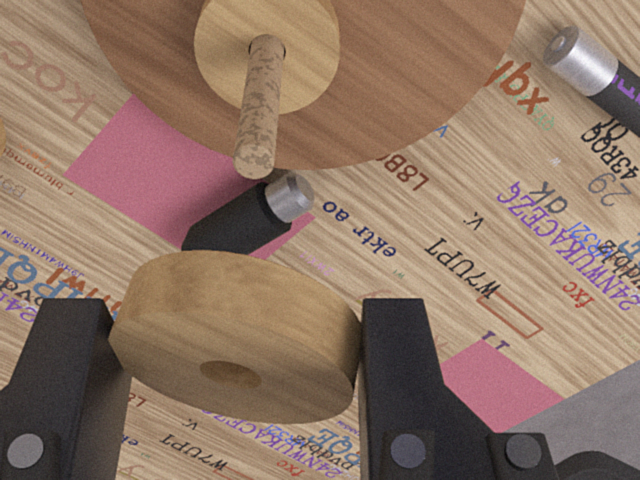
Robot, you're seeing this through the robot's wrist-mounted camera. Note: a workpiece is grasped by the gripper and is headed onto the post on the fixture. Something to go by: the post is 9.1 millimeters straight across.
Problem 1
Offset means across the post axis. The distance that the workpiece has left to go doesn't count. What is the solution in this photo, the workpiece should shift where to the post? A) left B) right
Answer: A
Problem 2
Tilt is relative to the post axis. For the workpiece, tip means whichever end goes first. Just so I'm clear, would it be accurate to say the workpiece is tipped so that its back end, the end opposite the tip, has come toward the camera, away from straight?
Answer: No
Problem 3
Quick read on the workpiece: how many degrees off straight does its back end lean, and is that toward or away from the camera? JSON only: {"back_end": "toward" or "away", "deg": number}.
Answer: {"back_end": "away", "deg": 16}
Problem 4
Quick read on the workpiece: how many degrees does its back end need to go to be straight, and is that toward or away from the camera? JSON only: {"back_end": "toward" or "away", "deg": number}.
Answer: {"back_end": "toward", "deg": 16}
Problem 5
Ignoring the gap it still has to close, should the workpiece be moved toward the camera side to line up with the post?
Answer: No
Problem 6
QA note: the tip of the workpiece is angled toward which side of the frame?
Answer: Right
